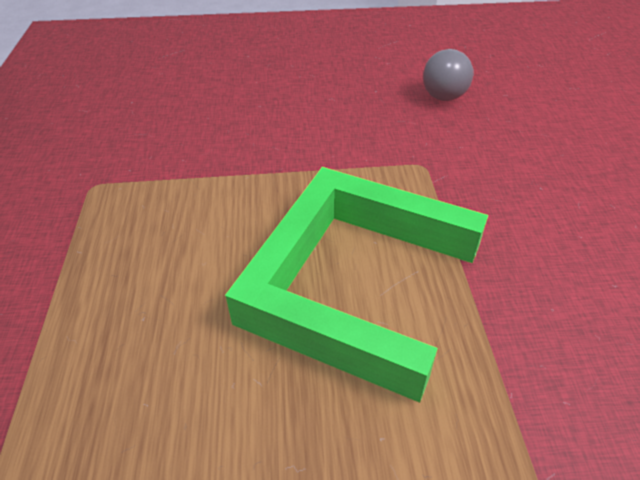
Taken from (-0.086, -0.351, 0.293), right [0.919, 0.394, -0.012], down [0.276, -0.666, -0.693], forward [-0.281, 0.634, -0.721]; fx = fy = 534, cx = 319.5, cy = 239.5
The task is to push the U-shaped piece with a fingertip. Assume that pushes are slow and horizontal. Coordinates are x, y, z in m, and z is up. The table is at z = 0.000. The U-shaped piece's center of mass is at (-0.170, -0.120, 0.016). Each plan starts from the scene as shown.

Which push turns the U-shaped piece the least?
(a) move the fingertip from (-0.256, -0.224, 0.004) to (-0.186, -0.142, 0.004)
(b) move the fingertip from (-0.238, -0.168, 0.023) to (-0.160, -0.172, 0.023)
(a)

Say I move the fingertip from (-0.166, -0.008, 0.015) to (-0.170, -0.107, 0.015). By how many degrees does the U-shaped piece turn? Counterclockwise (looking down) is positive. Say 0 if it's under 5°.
0

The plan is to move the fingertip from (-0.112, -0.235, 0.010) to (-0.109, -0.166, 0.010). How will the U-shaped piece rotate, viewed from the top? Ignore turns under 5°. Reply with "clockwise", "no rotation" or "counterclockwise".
counterclockwise

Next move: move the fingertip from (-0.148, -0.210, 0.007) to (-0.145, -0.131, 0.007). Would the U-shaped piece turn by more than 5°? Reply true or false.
true

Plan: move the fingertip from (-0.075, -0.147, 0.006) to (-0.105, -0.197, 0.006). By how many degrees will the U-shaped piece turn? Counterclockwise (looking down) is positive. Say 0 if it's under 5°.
-14

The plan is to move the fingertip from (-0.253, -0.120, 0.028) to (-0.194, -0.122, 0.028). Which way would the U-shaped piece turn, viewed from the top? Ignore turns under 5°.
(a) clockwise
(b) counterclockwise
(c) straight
c

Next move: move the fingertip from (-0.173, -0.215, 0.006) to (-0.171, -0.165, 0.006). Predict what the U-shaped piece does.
It slides along with almost no turn.

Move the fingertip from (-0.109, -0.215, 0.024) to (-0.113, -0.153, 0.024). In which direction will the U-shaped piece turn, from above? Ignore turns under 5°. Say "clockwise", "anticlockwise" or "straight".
anticlockwise

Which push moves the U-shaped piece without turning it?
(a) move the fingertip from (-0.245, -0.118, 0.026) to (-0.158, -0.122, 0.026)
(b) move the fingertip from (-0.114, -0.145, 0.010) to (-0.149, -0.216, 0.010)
(a)

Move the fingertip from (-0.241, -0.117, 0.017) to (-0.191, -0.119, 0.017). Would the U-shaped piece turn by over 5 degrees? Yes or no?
No

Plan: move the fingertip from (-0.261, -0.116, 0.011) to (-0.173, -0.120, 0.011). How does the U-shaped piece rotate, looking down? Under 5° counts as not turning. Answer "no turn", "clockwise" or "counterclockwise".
no turn
